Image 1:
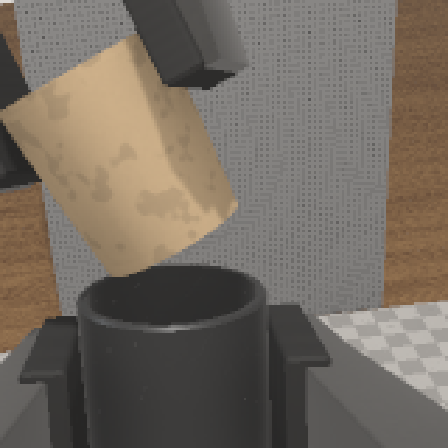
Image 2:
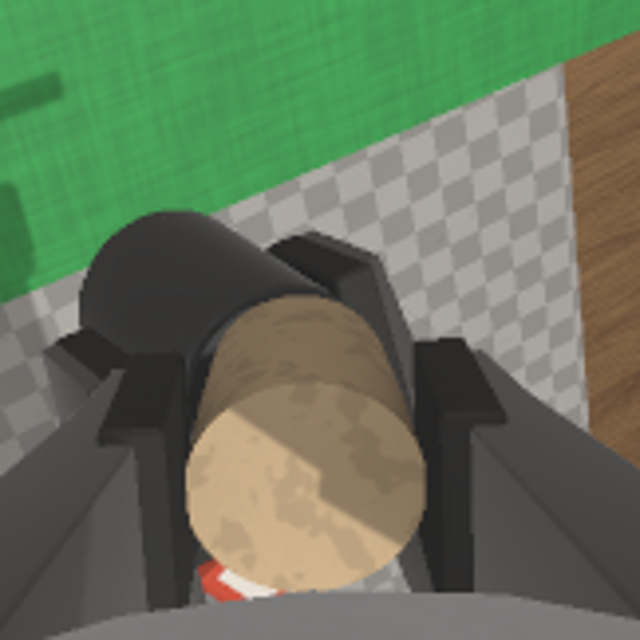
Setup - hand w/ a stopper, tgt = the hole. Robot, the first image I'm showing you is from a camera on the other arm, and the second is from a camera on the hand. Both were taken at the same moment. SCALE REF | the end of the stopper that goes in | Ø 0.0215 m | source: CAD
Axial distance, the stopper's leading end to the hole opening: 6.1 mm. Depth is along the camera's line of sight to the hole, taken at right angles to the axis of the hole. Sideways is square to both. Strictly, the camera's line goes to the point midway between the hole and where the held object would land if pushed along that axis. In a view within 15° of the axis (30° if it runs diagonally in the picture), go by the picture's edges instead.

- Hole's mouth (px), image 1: (171,292)
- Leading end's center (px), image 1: (173,239)
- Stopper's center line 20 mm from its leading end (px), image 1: (96,103)
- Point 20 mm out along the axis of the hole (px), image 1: (163,139)
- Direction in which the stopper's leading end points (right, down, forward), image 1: [0.48, 0.84, 0.24]
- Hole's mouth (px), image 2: (277,387)
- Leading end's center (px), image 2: (300,375)
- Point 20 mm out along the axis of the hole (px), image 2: (366,458)
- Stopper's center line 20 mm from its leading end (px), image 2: (304,465)
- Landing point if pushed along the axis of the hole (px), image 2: (274,356)
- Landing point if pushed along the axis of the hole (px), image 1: (176,282)
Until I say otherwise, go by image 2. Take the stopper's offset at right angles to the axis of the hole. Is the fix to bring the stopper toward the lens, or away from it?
Away from the lens, 3 mm.
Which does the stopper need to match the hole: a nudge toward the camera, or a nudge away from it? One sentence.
It needs a nudge away from the camera.
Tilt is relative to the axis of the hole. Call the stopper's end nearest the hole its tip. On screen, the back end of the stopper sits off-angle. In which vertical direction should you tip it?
Up
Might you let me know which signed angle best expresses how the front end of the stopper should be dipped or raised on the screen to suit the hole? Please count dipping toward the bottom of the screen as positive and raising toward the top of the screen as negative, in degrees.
+20°
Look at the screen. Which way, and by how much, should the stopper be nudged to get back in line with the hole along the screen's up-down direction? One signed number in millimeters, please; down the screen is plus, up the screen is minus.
+3 mm
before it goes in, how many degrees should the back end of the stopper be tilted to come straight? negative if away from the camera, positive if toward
-19°
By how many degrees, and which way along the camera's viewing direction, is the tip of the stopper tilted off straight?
19° away from the camera
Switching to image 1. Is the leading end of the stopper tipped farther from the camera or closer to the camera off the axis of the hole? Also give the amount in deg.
Closer, 5°
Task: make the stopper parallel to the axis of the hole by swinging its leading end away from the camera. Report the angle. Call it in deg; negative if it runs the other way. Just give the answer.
+5
